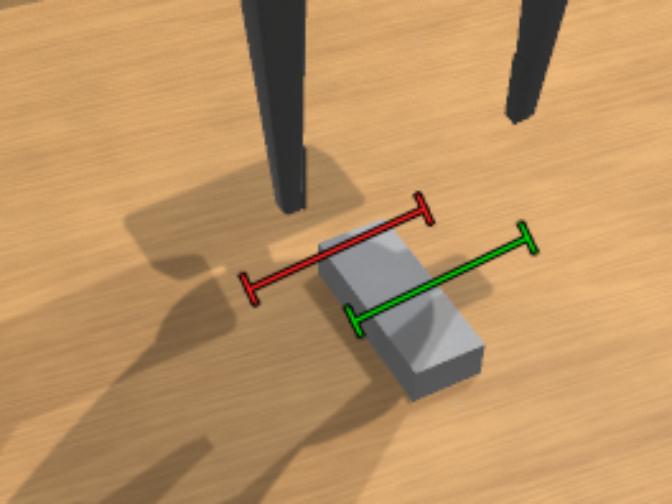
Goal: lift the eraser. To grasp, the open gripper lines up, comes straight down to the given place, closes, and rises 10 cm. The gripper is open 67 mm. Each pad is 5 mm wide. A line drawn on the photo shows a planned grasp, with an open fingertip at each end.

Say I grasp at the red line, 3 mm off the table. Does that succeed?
No.
